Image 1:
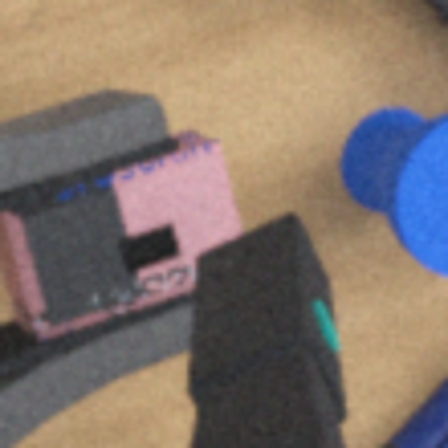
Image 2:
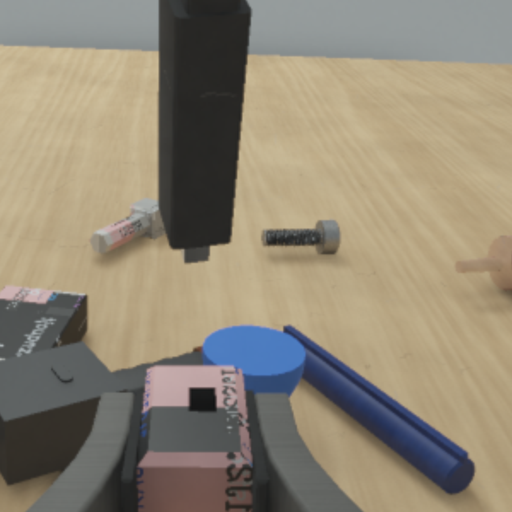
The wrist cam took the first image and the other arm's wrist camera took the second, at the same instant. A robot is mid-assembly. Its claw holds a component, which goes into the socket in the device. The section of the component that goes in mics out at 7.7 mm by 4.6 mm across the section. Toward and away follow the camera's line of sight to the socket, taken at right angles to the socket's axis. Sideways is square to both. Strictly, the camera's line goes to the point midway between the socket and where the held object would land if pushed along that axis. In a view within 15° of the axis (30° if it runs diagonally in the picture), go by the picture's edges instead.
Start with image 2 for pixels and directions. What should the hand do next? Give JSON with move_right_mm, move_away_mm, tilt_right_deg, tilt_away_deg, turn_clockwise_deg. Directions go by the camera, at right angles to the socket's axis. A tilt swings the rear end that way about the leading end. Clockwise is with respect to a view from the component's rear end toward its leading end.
{"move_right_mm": 1.9, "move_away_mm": -7.4, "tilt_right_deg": -2, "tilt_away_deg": 20, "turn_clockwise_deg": 12}
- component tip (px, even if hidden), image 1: (262, 254)
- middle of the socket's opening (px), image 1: (149, 248)
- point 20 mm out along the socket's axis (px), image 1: (194, 275)
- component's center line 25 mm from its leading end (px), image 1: (264, 321)
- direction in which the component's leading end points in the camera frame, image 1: [0.02, -0.24, 0.97]
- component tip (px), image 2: (192, 248)
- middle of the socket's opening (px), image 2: (202, 399)
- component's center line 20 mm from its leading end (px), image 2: (196, 159)
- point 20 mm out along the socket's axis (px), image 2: (202, 302)
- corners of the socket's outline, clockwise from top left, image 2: (189, 387), (215, 387), (217, 411), (188, 411)
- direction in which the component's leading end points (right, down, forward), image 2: [-0.02, 0.73, 0.68]
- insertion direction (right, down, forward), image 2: [0.01, 0.92, 0.38]
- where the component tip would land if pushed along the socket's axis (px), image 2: (192, 378)
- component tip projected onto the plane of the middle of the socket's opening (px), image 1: (196, 219)
